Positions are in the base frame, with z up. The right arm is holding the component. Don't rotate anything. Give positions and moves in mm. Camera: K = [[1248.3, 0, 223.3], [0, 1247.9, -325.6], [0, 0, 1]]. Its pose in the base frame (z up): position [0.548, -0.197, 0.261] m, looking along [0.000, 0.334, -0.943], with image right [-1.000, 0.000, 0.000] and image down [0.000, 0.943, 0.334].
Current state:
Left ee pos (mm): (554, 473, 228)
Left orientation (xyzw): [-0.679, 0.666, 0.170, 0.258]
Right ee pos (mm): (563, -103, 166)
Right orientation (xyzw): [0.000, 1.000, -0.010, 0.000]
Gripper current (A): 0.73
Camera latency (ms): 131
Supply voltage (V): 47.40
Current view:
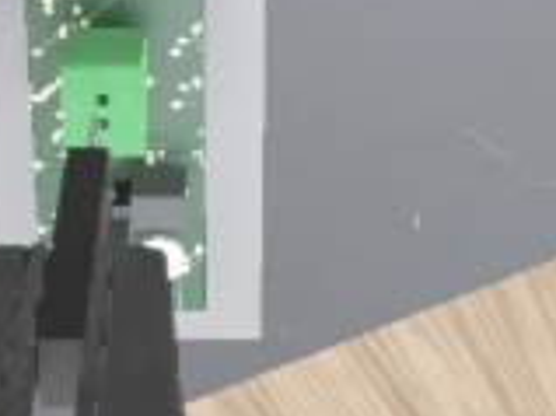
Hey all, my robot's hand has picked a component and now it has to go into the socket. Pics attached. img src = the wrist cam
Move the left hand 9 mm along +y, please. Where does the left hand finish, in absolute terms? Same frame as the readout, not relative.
(554, 482, 228)
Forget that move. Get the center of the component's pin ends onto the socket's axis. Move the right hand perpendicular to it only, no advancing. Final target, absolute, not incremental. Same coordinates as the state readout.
(563, -100, 166)
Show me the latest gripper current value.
0.73 A
